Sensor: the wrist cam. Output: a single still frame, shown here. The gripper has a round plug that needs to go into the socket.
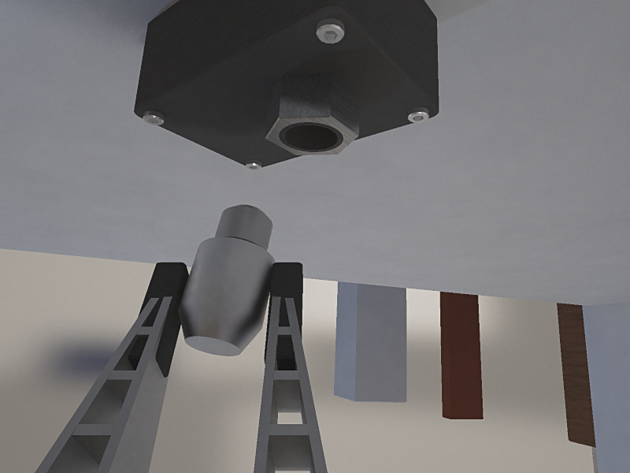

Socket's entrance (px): (311, 138)
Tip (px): (248, 215)
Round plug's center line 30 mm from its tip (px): (222, 314)
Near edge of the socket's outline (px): (313, 125)
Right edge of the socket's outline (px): (337, 140)
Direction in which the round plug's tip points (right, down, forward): [0.15, -0.84, 0.52]
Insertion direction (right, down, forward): [0.05, -0.97, 0.24]
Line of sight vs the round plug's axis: 58°
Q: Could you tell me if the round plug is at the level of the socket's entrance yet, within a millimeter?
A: No
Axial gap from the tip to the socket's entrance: 22.1 mm
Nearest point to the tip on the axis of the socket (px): (307, 212)
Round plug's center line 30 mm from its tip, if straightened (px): (239, 323)
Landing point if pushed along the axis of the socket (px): (255, 143)
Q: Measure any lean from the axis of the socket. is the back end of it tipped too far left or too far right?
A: left
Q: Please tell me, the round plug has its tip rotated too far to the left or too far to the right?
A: Too far to the right.
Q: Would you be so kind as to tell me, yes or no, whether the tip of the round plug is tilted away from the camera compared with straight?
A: Yes
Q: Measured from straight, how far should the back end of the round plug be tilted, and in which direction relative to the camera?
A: 17°, away from the camera
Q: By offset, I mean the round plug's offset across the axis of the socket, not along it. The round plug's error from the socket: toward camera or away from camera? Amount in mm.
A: Away from camera, 6.7 mm.
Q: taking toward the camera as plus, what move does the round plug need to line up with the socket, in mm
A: +6.7 mm
